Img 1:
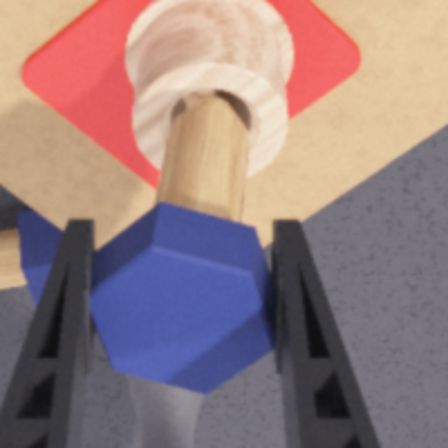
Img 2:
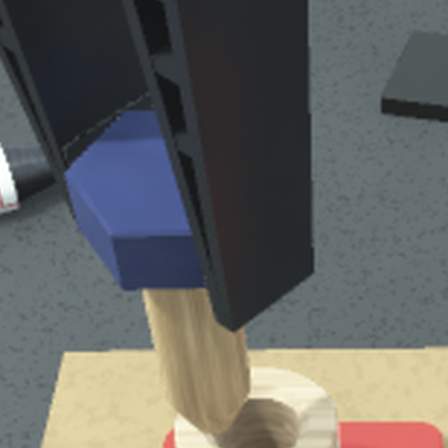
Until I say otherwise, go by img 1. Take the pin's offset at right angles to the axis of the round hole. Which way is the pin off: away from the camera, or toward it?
toward
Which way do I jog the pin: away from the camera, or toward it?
away
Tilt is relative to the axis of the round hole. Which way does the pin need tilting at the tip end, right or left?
Left
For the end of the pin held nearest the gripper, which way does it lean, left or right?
left
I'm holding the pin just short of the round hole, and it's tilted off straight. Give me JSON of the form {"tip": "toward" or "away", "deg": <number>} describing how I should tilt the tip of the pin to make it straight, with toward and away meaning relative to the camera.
{"tip": "toward", "deg": 4}
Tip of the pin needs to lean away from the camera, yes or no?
No
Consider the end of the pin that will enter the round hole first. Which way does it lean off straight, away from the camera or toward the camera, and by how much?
Away from the camera, 4°
